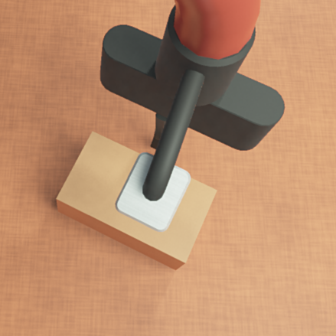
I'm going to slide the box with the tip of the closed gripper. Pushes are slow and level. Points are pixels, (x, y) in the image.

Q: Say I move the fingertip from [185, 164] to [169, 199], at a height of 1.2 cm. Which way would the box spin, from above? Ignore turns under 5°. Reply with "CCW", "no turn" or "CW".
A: CW
